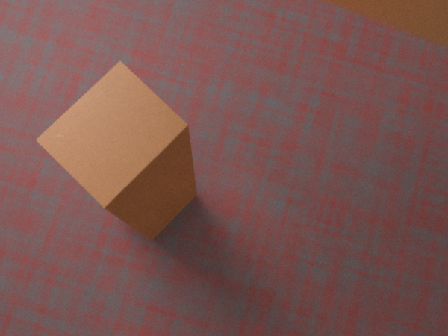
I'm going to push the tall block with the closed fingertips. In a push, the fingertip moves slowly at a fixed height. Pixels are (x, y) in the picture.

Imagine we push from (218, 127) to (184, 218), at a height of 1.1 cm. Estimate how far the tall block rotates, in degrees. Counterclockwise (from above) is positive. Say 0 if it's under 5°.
-47

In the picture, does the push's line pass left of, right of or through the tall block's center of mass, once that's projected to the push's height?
Right of it

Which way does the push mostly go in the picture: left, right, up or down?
down
